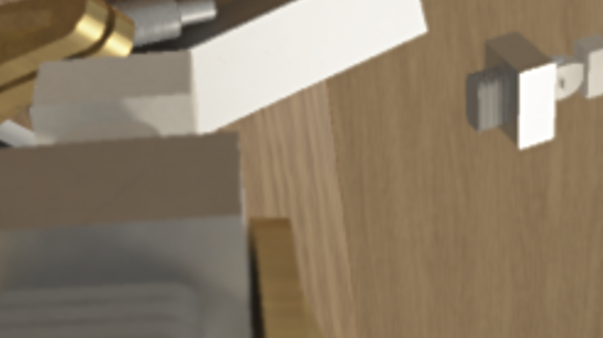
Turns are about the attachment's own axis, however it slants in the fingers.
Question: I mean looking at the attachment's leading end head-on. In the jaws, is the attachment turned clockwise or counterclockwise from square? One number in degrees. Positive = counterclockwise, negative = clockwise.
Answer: -8
